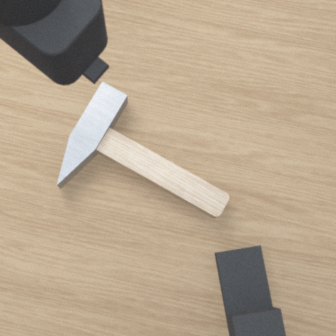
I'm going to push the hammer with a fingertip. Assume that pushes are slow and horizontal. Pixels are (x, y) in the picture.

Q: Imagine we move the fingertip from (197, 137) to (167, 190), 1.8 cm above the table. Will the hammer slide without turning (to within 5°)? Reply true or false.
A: false
